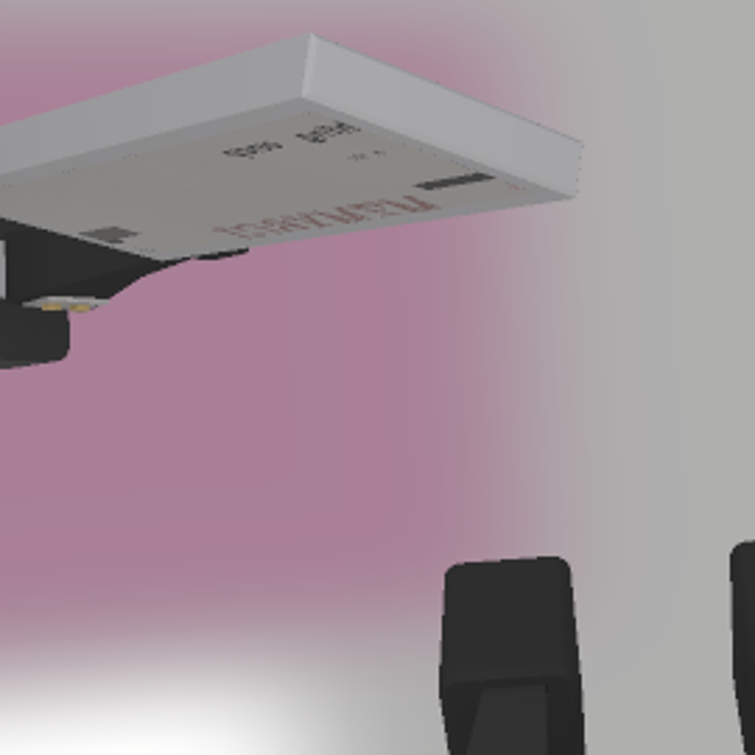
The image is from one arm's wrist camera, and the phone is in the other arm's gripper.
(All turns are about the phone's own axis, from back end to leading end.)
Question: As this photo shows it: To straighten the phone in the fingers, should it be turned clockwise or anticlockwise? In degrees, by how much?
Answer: 10 deg anticlockwise

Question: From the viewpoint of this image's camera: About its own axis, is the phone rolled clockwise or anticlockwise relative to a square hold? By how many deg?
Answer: 10 deg clockwise

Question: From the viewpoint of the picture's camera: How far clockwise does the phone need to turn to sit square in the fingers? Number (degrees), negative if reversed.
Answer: -10
